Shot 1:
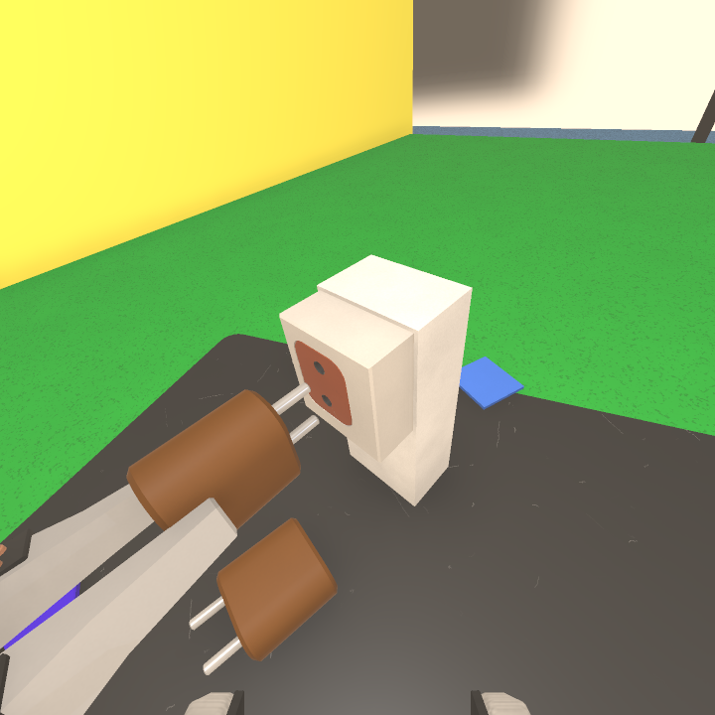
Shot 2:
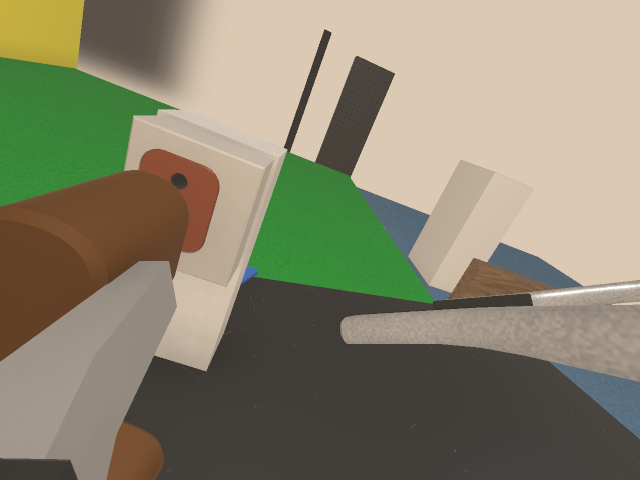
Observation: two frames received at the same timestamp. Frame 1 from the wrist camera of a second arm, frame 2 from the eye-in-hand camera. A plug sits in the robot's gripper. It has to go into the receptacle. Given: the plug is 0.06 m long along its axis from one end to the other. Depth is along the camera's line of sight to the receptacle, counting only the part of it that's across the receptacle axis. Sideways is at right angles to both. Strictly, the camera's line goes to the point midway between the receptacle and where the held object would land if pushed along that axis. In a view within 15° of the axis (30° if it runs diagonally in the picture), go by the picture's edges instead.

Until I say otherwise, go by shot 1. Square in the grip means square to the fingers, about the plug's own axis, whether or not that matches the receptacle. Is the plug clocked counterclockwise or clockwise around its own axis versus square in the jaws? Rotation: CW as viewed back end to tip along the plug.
Clockwise
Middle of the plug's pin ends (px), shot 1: [312, 403]
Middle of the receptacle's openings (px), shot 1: [323, 385]
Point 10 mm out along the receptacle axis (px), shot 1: [304, 399]
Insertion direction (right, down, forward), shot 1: [0.70, -0.52, 0.49]
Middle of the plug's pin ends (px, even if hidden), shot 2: [168, 218]
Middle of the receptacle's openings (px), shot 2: [173, 204]
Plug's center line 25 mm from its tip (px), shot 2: [130, 243]
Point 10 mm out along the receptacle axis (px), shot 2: [161, 211]
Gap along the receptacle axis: 8.1 mm
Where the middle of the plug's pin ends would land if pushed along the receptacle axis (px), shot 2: [177, 211]
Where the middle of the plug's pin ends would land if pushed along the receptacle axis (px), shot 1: [327, 391]

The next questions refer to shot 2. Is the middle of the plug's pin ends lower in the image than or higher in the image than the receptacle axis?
Lower
